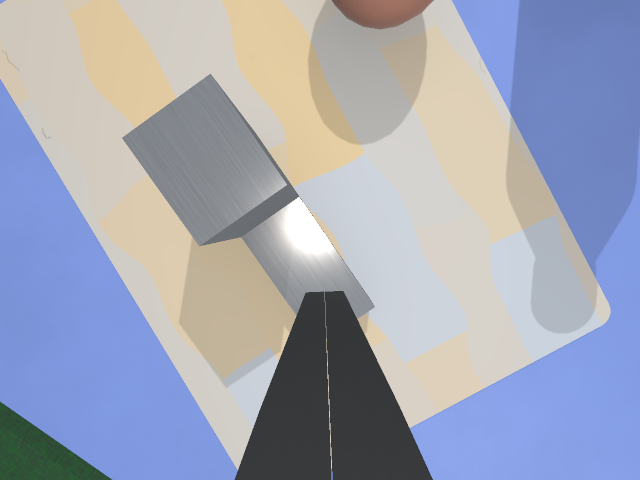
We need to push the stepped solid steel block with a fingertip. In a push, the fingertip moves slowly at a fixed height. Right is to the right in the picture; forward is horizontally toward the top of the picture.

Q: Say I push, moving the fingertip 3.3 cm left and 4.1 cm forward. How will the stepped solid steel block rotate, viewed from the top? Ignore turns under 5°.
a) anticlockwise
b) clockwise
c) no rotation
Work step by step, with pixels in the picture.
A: The push goes from (324, 299) to (235, 189).
In the picture, it goes mostly up.
The center of mass is at (256, 203). Projected to the push's height, it's at (242, 200).
The push's line passes through the center of mass.
Pushing up, through the center of mass, slides it with almost no turn.
Answer: c

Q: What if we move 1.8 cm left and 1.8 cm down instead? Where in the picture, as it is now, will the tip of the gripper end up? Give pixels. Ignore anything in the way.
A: (284, 288)

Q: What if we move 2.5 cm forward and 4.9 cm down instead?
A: (324, 229)
